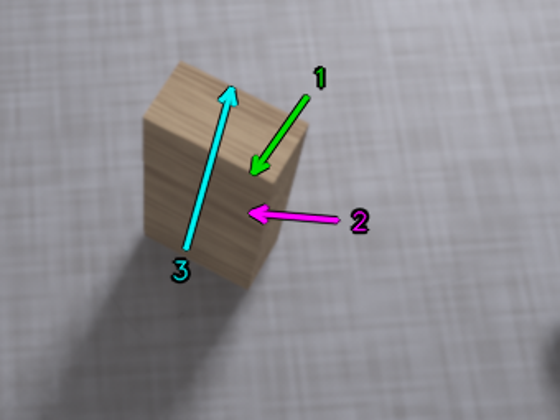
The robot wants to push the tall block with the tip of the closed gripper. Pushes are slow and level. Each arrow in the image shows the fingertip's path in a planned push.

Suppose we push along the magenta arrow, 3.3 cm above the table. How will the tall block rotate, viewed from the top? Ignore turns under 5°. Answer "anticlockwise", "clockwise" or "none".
none
